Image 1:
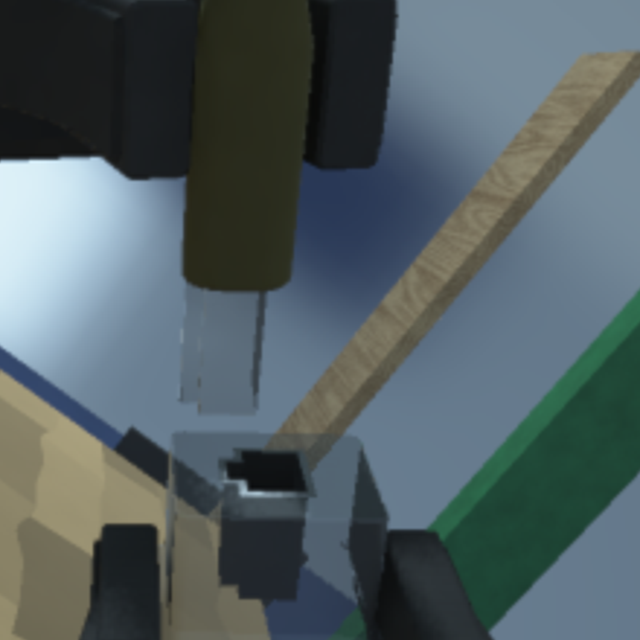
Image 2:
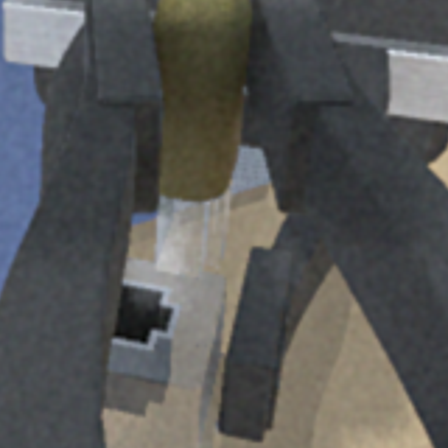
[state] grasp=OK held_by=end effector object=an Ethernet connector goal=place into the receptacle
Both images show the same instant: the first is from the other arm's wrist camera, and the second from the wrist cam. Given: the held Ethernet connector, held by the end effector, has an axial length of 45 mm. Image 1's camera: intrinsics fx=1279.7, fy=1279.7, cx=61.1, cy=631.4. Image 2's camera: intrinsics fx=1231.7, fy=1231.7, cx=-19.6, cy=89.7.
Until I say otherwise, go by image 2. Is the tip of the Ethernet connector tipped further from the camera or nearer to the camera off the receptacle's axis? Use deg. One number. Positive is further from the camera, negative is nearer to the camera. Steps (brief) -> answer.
Tip at [185, 250]
30 mm back along its center line: [197, 78]
If it were straight, that would be at [197, 78]
The difference has a component of 0.0 px further from the camera
At about 3.87 px/mm, that's 0.0 / 3.87 = 0.0 mm
Its back end leans asin(0.0 / 30) = 0° that way
Answer: 0

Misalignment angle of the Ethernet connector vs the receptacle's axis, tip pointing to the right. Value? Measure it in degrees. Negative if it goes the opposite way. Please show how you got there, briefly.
Tip at [185, 250]
30 mm back along its center line: [197, 78]
If it were straight, that would be at [197, 78]
The difference has a component of 0.0 px to the right
At about 7.51 px/mm, that's 0.0 / 7.51 = 0.0 mm
Its back end leans asin(0.0 / 30) = 0° that way
Answer: 0

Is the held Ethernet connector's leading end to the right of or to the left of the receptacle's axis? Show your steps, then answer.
Tip at [185, 250], receptacle at [132, 313]
Gap along the axis ≈ 11.1 mm
Pushed straight in, it lands at [182, 306]
Its miss has a component of 49.2 px to the right
Scale that way ≈ 6.63 px/mm
Offset = 49.2 / 6.63 = 7.4 mm
Answer: right

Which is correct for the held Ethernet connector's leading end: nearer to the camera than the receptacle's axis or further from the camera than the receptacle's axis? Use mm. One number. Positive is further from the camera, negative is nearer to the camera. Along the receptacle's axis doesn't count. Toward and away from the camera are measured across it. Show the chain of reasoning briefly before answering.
Image 2: tip at [185, 250], receptacle at [132, 313]
Image 1: tip at [225, 397], receptacle at [273, 471]
Let g be the gap along the axis, d the offset away from image 2's camera, and s the offset to the right in image 2
s ≈ 7.4 mm
In image 2 it looks 9.6 mm out along the axis: 0.74 g + 0.67 d - 0.02 s = 9.6
In image 1 it looks 8.3 mm out along the axis: 0.91 g - 0.39 d - 0.12 s = 8.3
Solving: g = 11.1 mm, d = 2.3 mm
Answer: 2.3

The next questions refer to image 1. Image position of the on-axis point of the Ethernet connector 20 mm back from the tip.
[238, 226]

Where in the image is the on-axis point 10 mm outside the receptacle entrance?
[280, 396]

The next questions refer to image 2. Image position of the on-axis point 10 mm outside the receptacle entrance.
[134, 262]

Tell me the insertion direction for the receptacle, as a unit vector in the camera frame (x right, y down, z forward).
[0.04, 0.85, 0.53]

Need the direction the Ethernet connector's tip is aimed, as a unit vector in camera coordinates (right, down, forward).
[0.04, 0.85, 0.53]

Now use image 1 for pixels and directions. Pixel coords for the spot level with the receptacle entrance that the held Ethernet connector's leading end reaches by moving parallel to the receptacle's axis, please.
[219, 482]
